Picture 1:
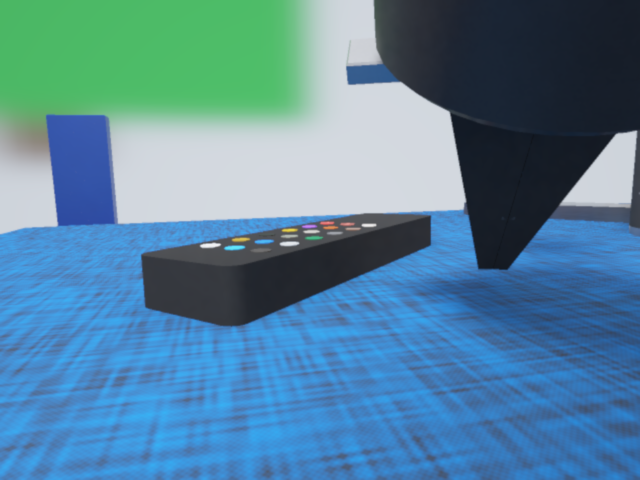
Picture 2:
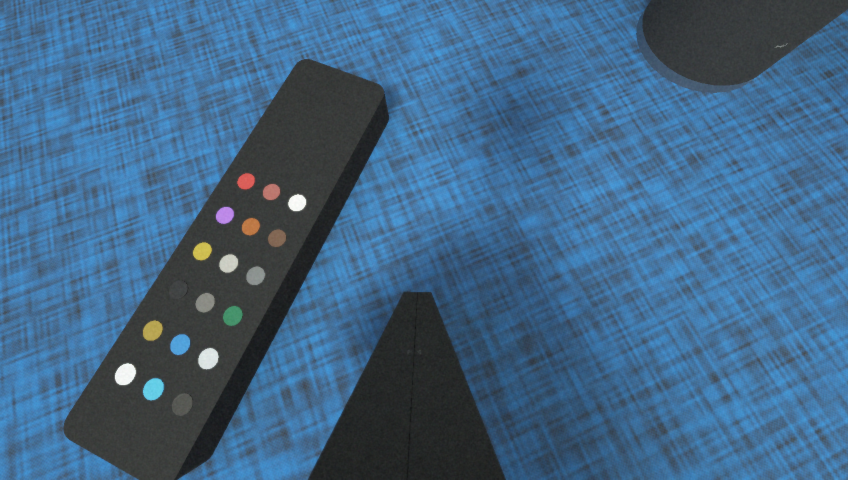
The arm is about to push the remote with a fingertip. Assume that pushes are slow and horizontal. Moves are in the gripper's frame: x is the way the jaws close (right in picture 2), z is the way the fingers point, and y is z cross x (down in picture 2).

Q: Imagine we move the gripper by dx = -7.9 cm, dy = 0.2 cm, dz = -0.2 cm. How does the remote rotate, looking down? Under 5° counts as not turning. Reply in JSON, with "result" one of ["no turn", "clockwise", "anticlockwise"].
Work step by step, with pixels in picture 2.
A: The push goes from [417, 304] to [216, 310].
In picture 2, it goes mostly left.
The center of mass is at [257, 241].
The push's line passes below the center of mass.
Pushing left, below the center of mass, turns it clockwise.
Answer: {"result": "clockwise"}
